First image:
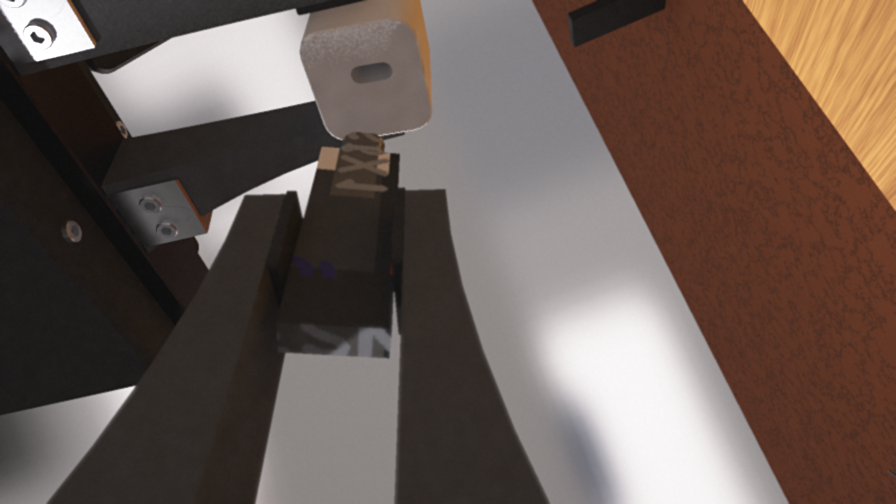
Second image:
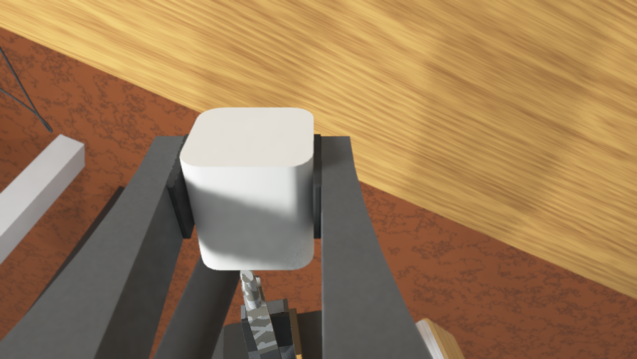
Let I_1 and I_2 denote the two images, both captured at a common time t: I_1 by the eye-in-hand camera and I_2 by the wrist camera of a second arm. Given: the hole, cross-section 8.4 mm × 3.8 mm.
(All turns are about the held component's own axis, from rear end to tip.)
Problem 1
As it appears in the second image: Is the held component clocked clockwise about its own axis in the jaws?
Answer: No
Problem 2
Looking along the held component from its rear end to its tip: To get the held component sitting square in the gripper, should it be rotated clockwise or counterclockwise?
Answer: Counterclockwise
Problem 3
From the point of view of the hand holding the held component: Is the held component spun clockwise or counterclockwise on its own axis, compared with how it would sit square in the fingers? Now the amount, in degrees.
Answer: Clockwise, 8°
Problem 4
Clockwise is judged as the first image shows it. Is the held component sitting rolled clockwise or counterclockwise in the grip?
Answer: Clockwise
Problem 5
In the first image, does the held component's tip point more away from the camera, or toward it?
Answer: Away
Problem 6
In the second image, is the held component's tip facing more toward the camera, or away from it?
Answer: Toward
